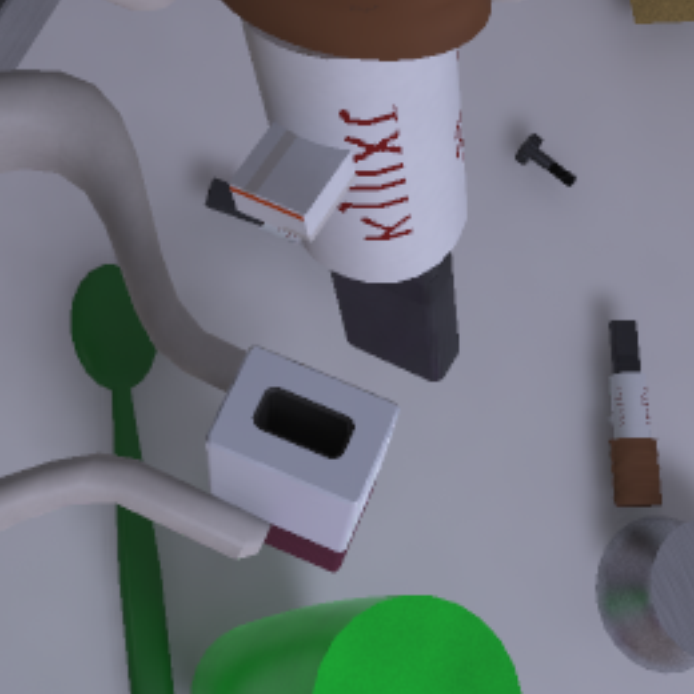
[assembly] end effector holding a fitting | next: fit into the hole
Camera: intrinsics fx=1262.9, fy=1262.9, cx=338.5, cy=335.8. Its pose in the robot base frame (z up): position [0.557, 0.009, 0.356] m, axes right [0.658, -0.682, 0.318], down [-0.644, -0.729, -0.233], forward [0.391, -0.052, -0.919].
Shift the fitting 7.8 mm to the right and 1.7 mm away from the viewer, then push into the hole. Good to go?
No. That move goes the wrong way. Swing the fitting's back end 13 degrees to the right and 4 degrees toward the viewer, pivoting on its tip. Turn it 8 degrees anticlockwise, as seen from its back end. Shift the fitting 7.8 mm to the left and 1.7 mm away from the viewer. Then guide it straight in.
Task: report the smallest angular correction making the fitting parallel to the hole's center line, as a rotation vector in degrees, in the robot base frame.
[13, 3, 0]
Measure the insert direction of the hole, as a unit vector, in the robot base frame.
[0.05, -0.29, -0.96]
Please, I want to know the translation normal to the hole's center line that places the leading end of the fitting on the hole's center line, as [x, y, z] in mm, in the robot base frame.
[-2.4, 7.2, -2.3]
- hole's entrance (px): (303, 422)
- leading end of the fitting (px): (403, 345)
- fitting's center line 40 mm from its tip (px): (348, 18)
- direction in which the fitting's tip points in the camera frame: [0.13, 0.50, 0.86]
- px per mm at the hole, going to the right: 9.1
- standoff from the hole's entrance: 29.9 mm
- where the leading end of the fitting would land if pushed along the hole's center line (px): (370, 452)
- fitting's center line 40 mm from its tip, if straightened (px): (484, 80)
